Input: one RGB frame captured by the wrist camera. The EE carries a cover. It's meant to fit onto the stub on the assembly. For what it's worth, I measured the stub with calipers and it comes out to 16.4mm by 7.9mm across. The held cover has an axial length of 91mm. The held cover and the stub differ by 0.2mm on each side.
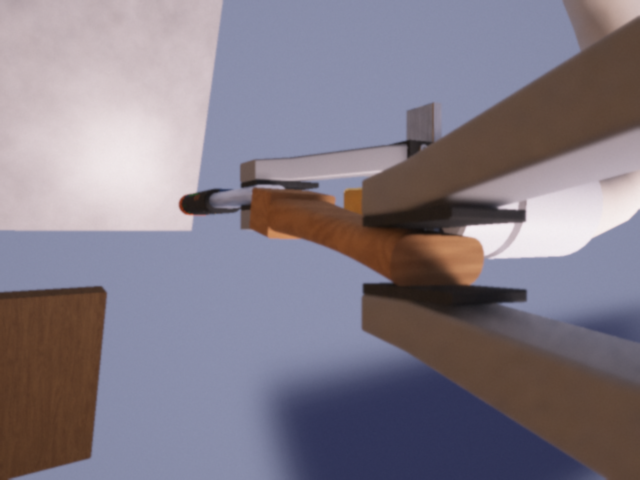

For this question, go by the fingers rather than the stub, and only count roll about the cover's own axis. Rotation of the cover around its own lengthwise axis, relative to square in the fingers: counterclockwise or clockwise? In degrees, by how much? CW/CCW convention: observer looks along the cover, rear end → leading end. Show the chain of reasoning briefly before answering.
Across its leading end, its midline runs from (279, 230) to (283, 188)
Square in the fingers, that would run from (279, 230) to (282, 188)
So it's rolled about 0°
=> 0 degrees

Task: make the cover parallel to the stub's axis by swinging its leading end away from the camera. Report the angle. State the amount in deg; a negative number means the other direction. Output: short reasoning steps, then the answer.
Leading end at (281, 209)
50 mm back along its center line: (347, 231)
If it were straight, that would be at (351, 204)
The difference has a component of 6.2 px toward the camera
At about 3.01 px/mm, that's 6.2 / 3.01 = 2.1 mm
Its rear end leans asin(2.1 / 50) = 2° that way, so its leading end points away from the camera
=> -2

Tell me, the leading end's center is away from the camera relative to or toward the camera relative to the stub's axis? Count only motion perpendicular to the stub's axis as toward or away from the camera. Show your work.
Leading end at (281, 209), stub at (269, 194)
Gap along the axis ≈ 30.7 mm
Pushed straight on, it lands at (251, 211)
Its miss has a component of 19.6 px toward the camera
Scale that way ≈ 2.2 px/mm
Offset = 19.6 / 2.2 = 8.9 mm
=> toward

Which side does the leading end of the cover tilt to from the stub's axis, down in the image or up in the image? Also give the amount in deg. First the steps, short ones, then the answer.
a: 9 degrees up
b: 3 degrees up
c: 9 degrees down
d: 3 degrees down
Leading end at (281, 209)
50 mm back along its center line: (347, 231)
If it were straight, that would be at (351, 204)
The difference has a component of 25.9 px down in the image
At about 3.5 px/mm, that's 25.9 / 3.5 = 7.4 mm
Its rear end leans asin(7.4 / 50) = 9° that way, so its leading end points up in the image
=> a

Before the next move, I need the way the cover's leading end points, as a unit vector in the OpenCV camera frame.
[-0.44, -0.17, 0.88]

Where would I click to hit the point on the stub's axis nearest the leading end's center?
(300, 189)
